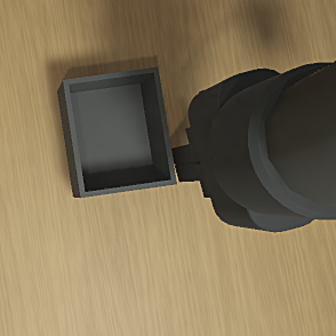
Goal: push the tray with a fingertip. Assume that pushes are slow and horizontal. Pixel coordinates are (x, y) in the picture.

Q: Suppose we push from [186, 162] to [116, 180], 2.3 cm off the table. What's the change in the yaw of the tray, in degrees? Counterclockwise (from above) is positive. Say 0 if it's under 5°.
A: -37
